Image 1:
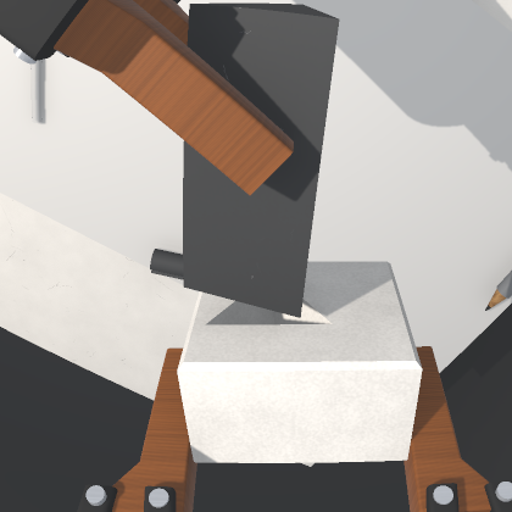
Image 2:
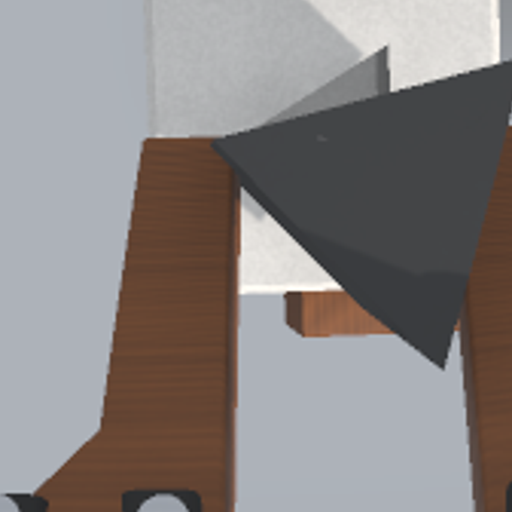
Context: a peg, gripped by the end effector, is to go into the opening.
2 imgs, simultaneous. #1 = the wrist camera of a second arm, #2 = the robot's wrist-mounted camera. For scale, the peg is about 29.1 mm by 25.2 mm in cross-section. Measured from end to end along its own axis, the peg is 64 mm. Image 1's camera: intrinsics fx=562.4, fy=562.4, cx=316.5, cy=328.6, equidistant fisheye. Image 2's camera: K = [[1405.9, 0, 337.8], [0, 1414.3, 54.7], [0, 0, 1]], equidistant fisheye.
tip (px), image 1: (253, 284)
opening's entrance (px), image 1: (269, 305)
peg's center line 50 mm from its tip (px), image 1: (270, 76)
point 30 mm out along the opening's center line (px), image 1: (265, 189)
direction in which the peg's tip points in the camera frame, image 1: [-0.12, 0.79, 0.60]
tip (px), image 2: (330, 187)
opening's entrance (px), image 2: (329, 155)
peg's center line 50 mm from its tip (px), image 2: (375, 188)
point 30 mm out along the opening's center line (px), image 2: (339, 178)
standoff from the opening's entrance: 0.58 cm
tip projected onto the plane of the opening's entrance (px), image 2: (328, 182)
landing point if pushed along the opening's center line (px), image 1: (254, 304)
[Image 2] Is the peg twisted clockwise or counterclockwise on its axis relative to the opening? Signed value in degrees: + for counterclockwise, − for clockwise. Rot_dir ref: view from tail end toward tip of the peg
-17.5
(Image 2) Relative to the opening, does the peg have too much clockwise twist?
Yes.
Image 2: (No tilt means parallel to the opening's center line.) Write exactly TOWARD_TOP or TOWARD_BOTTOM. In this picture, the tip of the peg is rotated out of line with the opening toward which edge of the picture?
TOWARD_BOTTOM
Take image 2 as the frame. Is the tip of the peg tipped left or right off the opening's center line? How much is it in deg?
left, 3.1°
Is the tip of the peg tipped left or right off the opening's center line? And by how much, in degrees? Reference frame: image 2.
left, 3.1°
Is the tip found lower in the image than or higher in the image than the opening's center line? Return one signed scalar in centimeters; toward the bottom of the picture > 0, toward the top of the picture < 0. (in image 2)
0.38
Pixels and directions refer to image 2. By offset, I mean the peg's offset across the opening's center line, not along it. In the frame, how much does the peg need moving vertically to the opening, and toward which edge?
3.8 mm, toward the top edge
